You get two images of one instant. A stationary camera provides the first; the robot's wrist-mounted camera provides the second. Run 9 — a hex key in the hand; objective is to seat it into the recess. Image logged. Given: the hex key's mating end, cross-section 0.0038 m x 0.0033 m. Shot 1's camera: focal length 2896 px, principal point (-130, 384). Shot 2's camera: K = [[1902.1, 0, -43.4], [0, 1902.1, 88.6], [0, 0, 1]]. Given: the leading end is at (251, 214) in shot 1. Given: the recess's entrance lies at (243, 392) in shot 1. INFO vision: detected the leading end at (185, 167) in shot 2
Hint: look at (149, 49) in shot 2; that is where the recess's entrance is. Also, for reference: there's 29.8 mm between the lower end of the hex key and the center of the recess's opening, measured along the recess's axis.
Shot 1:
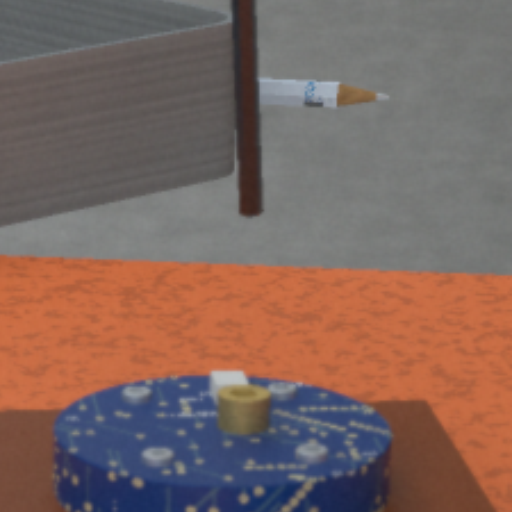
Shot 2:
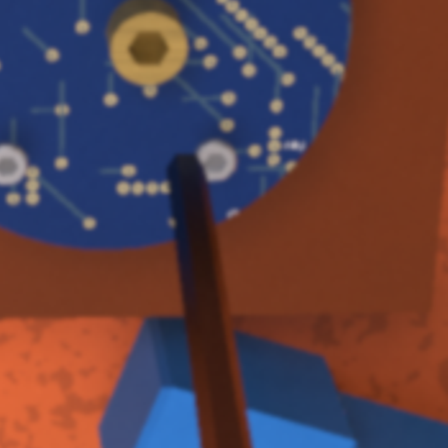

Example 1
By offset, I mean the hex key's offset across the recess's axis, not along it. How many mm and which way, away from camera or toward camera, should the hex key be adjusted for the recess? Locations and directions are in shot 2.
0.7 mm toward the camera.
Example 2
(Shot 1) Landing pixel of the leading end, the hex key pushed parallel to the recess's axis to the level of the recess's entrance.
(247, 393)
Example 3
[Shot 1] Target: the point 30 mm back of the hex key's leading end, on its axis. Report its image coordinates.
(244, 26)
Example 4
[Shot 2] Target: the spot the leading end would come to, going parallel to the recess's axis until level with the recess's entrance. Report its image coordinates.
(152, 53)
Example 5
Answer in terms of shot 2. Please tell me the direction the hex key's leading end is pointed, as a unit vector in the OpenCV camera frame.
[0.05, -0.38, 0.92]
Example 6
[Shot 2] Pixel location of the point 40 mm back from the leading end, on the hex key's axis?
(218, 389)
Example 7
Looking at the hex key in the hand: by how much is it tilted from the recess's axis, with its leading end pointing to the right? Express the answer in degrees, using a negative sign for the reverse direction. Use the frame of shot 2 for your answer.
3
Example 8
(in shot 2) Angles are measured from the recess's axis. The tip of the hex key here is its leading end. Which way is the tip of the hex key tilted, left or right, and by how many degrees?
Right, 3 degrees
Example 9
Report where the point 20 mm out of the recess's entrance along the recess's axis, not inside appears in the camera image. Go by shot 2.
(169, 121)
